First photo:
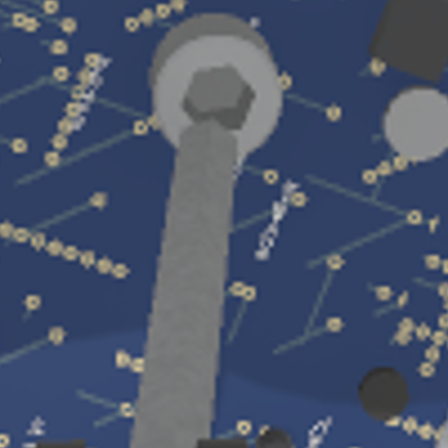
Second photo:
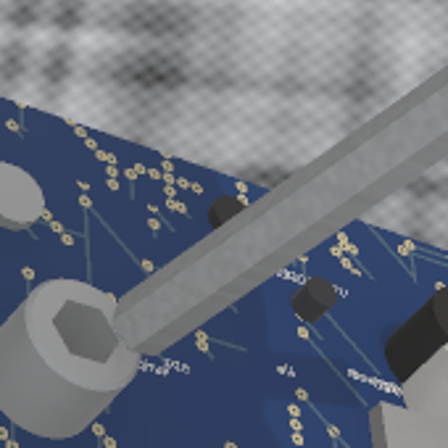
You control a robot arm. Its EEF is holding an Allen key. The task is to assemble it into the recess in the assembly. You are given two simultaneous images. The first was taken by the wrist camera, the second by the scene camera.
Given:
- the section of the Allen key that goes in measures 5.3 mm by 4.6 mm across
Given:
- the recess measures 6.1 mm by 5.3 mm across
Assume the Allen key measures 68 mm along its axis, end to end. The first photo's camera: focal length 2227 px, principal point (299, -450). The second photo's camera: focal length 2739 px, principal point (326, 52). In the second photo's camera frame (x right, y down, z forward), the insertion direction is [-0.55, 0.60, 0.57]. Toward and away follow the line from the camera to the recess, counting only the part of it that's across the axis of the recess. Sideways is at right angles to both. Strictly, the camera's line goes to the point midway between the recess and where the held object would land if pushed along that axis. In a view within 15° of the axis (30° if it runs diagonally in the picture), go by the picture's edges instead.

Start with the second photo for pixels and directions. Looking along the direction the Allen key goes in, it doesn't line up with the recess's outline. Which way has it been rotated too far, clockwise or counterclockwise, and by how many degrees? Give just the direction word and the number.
counterclockwise 12
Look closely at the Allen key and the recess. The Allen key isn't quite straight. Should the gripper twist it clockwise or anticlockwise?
clockwise
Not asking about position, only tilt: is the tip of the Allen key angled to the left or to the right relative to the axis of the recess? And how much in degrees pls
left, 9°
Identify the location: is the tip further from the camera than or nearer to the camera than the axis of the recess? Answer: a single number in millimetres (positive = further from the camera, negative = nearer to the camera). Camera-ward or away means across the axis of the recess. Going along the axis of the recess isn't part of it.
2.3
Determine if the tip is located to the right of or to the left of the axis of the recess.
right
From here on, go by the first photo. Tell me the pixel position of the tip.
(207, 147)
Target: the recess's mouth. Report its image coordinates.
(218, 100)
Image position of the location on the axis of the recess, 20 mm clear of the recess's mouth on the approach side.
(236, 179)
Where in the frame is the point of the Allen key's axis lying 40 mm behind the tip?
(172, 422)
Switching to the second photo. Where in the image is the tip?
(134, 329)
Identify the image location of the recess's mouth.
(85, 331)
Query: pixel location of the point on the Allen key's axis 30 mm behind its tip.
(400, 143)
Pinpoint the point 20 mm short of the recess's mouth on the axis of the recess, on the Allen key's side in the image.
(222, 183)
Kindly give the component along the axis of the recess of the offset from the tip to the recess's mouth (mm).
1.5 mm
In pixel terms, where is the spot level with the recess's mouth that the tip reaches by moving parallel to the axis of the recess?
(124, 339)
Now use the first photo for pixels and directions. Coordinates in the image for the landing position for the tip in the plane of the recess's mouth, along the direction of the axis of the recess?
(205, 142)
